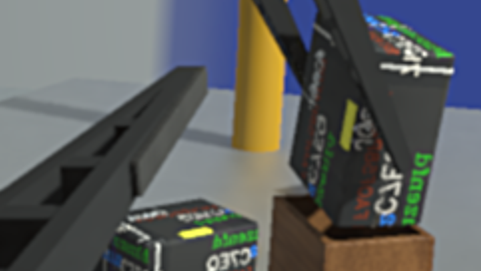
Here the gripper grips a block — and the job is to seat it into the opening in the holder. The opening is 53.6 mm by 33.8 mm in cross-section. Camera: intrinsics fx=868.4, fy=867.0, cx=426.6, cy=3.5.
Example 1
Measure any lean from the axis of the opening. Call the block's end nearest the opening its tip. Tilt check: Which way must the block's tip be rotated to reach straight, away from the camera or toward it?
The tip must be rotated 7° toward the camera.
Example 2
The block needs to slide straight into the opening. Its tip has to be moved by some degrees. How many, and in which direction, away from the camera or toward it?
7 degrees, toward the camera.
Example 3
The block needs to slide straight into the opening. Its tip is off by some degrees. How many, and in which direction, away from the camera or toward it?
7 degrees, away from the camera.
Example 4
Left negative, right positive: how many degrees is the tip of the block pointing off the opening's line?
-6°
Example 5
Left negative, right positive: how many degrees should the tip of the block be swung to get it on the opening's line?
6°
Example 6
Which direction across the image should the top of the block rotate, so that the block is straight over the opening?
Left
